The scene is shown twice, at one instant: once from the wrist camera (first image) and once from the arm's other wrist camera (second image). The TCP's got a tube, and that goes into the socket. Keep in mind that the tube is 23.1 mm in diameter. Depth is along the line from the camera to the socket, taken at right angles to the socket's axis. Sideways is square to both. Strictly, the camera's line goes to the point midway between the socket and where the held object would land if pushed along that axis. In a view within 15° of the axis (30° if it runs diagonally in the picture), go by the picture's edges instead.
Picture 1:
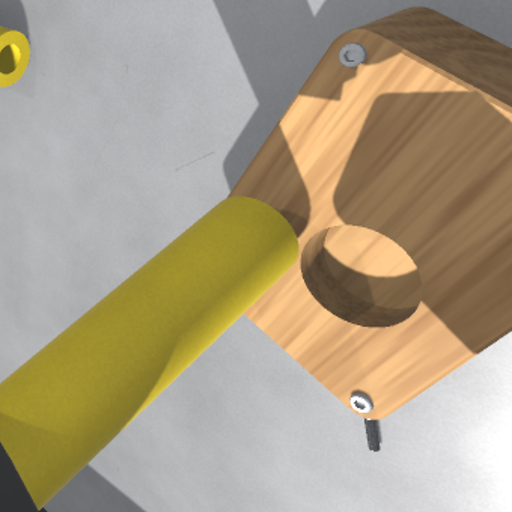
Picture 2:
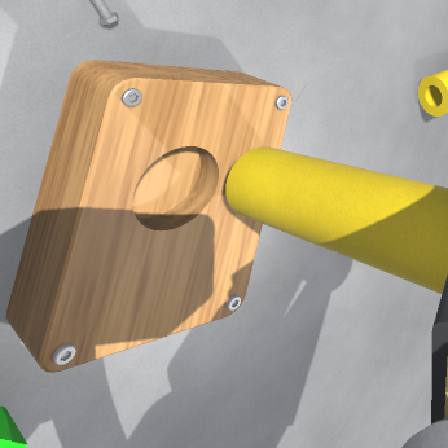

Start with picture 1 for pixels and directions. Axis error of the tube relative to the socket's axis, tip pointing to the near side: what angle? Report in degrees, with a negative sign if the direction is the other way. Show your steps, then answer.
Tip at [252, 235]
50 mm back along its center line: [126, 348]
If it were straight, that would be at [120, 314]
The difference has a component of 18.8 px to the far side
At about 2.8 px/mm, that's 18.8 / 2.8 = 6.7 mm
Its back end leans asin(6.7 / 50) = 8° that way, so its tip points to the near side
Answer: 8
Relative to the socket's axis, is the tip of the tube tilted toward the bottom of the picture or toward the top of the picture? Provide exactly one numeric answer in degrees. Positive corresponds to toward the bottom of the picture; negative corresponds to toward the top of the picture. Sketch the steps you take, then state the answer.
Tip at [252, 235]
50 mm back along its center line: [126, 348]
If it were straight, that would be at [120, 314]
The difference has a component of 29.6 px toward the bottom of the picture
At about 4.72 px/mm, that's 29.6 / 4.72 = 6.3 mm
Its back end leans asin(6.3 / 50) = 7° that way, so its tip points toward the top of the picture
Answer: -7
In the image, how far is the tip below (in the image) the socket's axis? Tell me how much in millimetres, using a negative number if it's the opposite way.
-21.4
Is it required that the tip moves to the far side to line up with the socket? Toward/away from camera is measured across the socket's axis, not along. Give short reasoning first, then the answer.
Picture 1: tip at [252, 235], socket at [356, 276]
Picture 2: tip at [259, 181], socket at [178, 188]
Let g be the gap along the axis, d the offset away from picture 1's camera, and s the offset downward in picture 1
s ≈ -21.4 mm
In picture 1 it looks 9.4 mm out along the axis: 0.58 g + 0.81 d + 0.08 s = 9.4
In picture 2 it looks 19.3 mm out along the axis: 0.59 g - 0.29 d - 0.76 s = 19.3
Solving: g = 8.8 mm, d = 7.4 mm
Answer: No
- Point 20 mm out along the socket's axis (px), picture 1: [312, 310]
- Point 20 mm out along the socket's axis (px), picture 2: [212, 209]
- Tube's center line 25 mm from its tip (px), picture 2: [301, 194]
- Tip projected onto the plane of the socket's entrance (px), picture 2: [243, 173]
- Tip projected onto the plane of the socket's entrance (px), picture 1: [272, 223]
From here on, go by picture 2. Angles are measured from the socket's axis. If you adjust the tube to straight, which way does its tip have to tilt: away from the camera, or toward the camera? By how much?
Toward the camera, 9 degrees
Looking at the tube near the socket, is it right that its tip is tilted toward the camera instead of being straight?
No
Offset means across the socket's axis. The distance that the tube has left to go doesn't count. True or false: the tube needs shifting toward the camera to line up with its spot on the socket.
True
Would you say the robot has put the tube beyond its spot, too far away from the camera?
Yes
